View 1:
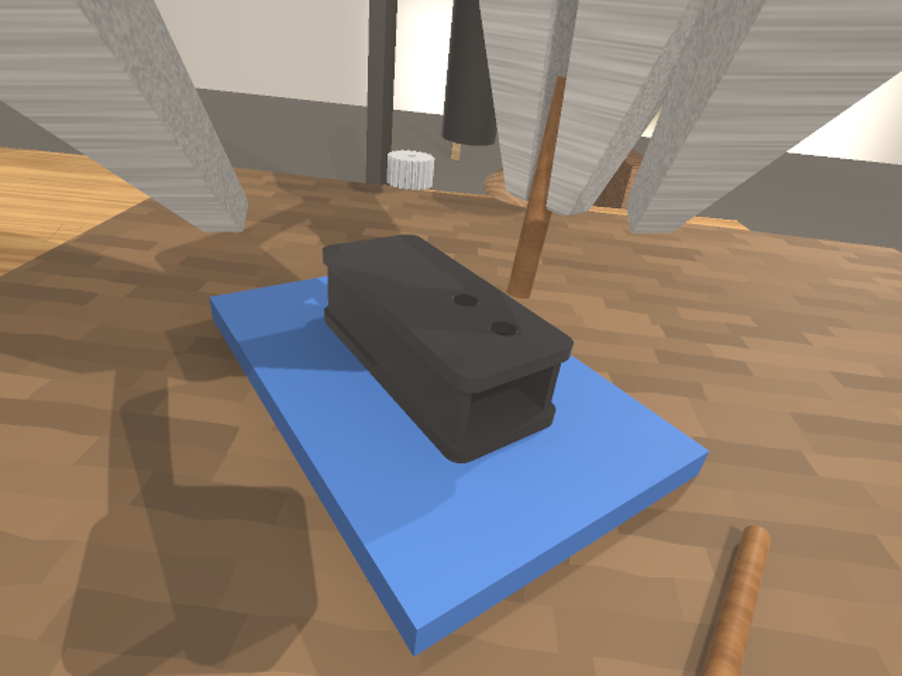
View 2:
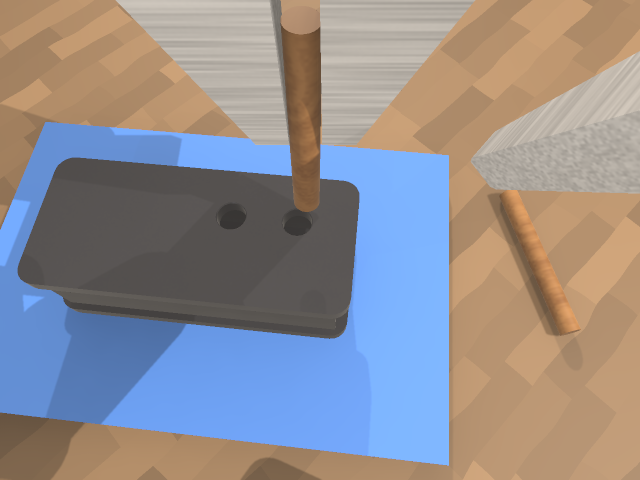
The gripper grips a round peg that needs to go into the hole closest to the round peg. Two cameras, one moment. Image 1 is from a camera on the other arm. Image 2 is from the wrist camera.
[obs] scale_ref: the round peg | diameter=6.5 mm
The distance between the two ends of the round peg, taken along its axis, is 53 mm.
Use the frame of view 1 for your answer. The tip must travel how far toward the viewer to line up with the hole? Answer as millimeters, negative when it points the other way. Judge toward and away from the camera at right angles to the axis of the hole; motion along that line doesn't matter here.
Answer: -2.1

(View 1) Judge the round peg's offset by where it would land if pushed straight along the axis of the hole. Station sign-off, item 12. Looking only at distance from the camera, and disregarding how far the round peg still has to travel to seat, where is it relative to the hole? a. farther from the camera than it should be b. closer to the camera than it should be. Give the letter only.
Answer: b

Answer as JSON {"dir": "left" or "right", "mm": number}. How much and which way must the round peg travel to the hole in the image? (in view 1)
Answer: {"dir": "left", "mm": 2.3}

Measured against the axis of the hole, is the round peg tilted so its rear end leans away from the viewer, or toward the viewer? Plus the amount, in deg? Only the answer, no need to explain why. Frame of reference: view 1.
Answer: away, 2 deg

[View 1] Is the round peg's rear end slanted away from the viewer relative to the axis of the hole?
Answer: yes

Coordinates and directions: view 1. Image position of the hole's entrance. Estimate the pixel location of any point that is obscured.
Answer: (503, 327)

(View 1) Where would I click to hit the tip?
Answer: (518, 293)

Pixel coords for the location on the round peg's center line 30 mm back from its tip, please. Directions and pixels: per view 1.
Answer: (546, 181)

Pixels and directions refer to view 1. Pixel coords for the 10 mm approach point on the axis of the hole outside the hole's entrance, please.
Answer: (509, 296)

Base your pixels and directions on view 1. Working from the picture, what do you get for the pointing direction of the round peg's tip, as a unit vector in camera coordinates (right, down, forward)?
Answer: [-0.16, 0.85, 0.50]

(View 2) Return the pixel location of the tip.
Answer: (306, 200)

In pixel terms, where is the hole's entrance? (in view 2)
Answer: (297, 221)

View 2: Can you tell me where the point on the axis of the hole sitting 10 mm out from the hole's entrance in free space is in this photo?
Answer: (295, 204)

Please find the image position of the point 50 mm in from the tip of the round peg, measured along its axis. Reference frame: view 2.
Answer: (301, 34)

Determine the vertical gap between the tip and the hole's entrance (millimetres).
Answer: 12.6 mm

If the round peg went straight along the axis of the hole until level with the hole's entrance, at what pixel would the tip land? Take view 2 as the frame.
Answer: (308, 222)

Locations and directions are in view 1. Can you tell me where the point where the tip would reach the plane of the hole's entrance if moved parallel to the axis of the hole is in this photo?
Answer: (511, 332)

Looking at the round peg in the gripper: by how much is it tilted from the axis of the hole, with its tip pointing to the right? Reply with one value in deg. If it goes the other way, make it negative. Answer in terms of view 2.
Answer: -2
